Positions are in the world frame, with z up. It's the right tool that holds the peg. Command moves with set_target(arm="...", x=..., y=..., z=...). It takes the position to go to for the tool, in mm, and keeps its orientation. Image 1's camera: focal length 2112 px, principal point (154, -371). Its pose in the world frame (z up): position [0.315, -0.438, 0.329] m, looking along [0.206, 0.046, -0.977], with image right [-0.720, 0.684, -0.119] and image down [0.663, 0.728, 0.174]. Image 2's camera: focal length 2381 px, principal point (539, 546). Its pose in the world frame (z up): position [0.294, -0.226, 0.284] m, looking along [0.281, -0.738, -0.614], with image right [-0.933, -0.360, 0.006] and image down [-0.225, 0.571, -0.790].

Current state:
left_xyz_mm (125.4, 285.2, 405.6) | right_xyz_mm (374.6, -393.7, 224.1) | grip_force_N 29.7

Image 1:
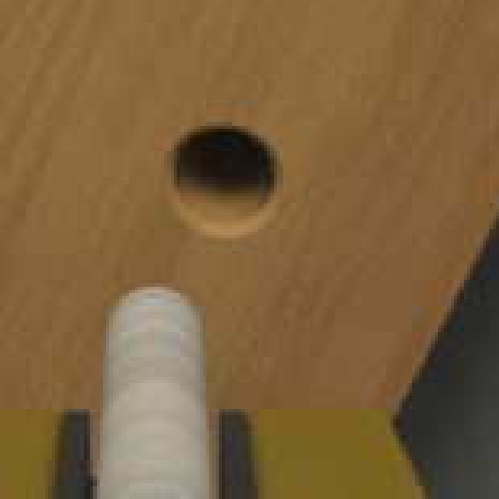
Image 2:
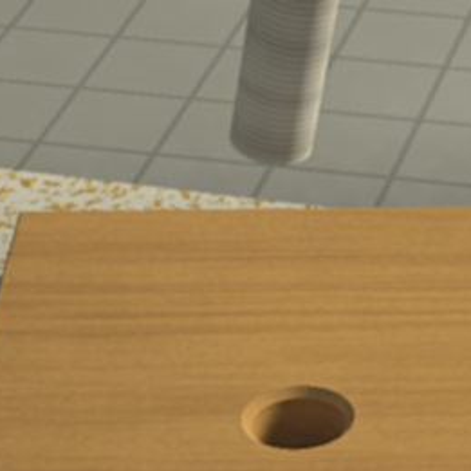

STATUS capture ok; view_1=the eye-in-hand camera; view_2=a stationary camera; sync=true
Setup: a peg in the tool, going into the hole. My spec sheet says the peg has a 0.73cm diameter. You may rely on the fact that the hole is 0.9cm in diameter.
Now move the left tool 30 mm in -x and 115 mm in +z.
set_target(arm="left", x=95.4, y=285.2, z=520.6)
